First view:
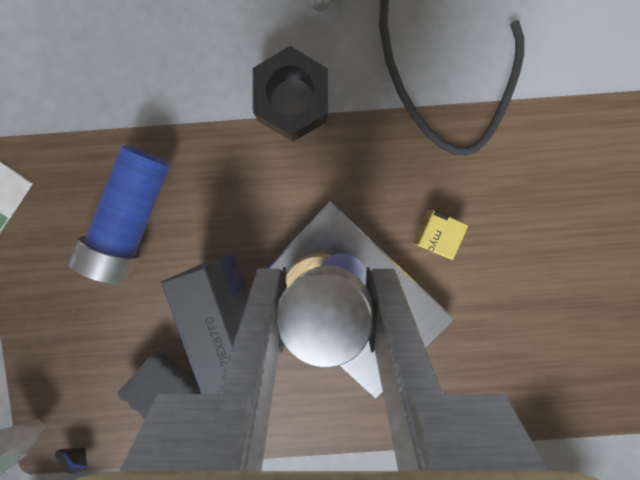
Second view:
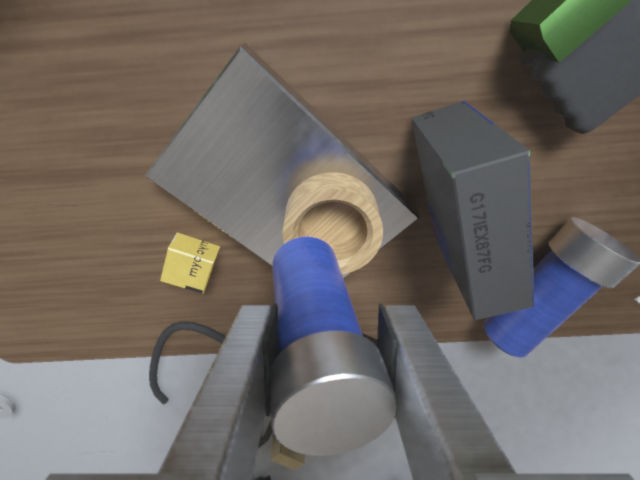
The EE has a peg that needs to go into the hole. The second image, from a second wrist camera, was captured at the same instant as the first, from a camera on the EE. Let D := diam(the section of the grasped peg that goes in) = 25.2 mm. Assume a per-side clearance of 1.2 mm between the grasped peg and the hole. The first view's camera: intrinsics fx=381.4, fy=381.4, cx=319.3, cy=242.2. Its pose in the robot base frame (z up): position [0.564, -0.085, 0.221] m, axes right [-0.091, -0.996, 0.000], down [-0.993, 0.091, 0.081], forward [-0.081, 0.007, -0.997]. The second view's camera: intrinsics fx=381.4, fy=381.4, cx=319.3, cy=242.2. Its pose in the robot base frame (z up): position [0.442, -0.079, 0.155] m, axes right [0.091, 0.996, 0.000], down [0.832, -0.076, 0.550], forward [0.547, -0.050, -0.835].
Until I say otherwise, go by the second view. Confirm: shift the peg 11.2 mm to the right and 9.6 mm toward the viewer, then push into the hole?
No. Swing the peg's rear end 9 deg to the left, pivoting on its tip. Then make that move, and push it straight in.

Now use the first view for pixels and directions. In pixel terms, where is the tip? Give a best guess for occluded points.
(342, 277)

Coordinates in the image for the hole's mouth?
(319, 294)

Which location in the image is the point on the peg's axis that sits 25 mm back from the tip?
(337, 289)

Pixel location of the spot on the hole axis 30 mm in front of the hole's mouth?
(319, 310)

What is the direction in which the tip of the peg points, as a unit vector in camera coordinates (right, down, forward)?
[0.15, -0.11, 0.98]

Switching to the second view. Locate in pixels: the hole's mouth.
(332, 235)

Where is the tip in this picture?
(304, 261)

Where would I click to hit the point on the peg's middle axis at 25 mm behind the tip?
(312, 302)

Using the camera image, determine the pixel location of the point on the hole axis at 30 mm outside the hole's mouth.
(335, 285)

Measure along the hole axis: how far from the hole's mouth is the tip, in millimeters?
4.1 mm

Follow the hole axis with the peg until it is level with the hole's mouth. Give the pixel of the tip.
(304, 255)

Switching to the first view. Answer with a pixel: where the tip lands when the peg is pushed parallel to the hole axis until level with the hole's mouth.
(341, 276)
